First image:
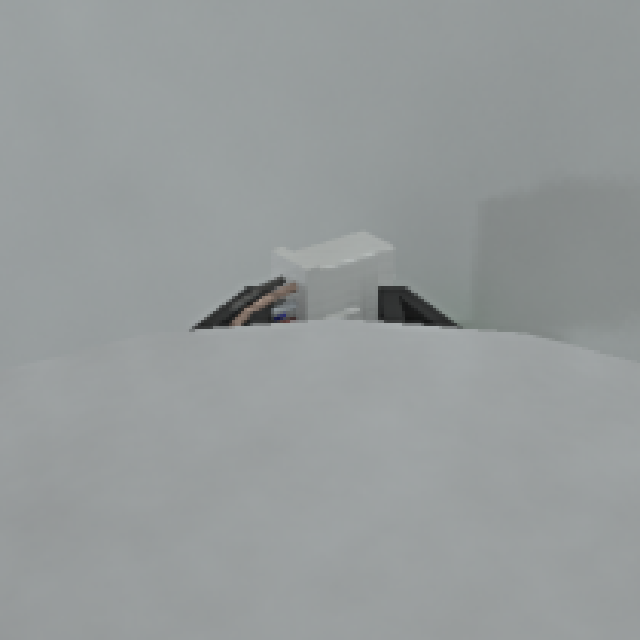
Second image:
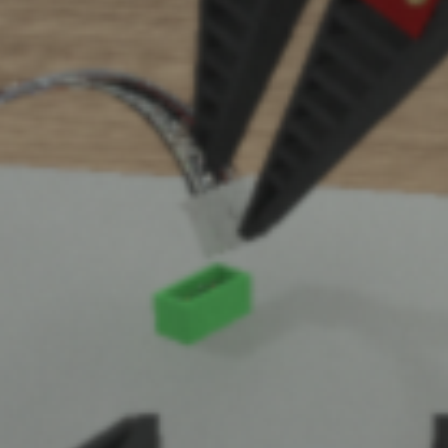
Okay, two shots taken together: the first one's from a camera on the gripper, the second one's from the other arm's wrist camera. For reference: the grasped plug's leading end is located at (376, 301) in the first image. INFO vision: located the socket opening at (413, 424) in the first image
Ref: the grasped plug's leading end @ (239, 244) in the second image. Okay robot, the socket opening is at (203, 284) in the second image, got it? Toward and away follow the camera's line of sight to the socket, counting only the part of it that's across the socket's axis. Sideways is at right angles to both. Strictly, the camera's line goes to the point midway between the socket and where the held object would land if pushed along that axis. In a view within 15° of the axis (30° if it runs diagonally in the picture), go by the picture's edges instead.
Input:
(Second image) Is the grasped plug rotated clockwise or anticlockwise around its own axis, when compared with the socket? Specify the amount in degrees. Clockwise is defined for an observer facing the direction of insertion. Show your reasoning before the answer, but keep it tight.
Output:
Across its leading end, its midline runs from (213, 256) to (263, 233)
Matched to the socket, that would run from (213, 256) to (263, 233)
So it's rolled about 0°
=> 0 degrees
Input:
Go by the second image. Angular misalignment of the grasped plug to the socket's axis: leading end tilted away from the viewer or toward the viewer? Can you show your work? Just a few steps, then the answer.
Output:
If it were straight, the grasped plug would be seen about 67° from end-on
It's seen about 87° from end-on
Its tail end leans 87 - 67 = 20° away from the viewer, so its leading end points toward the viewer
=> Toward
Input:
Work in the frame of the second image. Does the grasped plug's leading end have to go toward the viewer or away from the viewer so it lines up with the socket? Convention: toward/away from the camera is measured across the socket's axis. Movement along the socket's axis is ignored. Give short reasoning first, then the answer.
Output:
The second image: leading end at (239, 244), socket at (203, 284)
The first image: leading end at (376, 301), socket at (413, 424)
Let g be the gap along the axis, d the offset away from the second image's camera, and s the offset to the right in the second image
s ≈ 9.6 mm
In the second image it looks 9.9 mm out along the axis: 0.91 g + 0.42 d - 0.01 s = 9.9
In the first image it looks -14.0 mm across the axis (right is positive): -0.91 d + 0.42 s = -14.0
Solving: g = 1.8 mm, d = 19.8 mm
=> Toward
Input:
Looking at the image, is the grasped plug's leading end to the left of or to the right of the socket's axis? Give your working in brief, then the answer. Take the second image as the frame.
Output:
Leading end at (239, 244), socket at (203, 284)
Gap along the axis ≈ 1.9 mm
Pushed straight in, it lands at (239, 251)
Its miss has a component of 37.2 px to the right
Scale that way ≈ 3.89 px/mm
Offset = 37.2 / 3.89 = 9.6 mm
=> Right
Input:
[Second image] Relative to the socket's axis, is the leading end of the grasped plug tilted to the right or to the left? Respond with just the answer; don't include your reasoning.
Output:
Right
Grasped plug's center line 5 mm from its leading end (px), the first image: (350, 311)
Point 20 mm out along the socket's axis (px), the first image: (365, 499)
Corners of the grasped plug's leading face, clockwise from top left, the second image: (204, 259), (254, 236), (273, 230), (223, 253)
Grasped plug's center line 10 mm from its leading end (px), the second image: (225, 208)
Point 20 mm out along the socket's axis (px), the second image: (200, 207)
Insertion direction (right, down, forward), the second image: [-0.01, 0.83, 0.56]
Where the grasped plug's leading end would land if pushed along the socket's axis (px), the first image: (381, 296)
